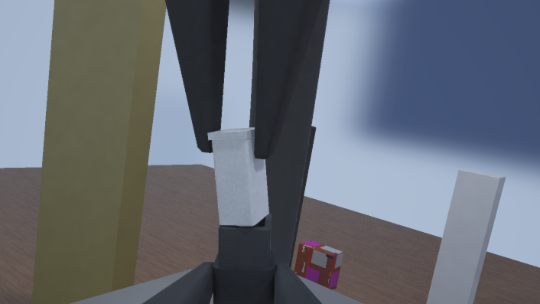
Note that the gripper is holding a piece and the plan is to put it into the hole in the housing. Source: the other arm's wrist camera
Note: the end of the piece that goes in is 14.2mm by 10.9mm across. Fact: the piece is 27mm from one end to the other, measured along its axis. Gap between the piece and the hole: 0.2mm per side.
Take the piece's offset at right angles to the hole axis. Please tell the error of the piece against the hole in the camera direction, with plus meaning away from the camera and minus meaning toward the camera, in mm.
-2.5 mm

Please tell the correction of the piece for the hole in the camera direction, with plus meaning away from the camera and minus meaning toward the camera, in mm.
+2.5 mm

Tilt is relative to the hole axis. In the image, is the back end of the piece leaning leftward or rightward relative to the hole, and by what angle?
Leftward, 5.5°

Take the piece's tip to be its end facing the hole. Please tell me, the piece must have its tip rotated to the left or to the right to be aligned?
To the left.
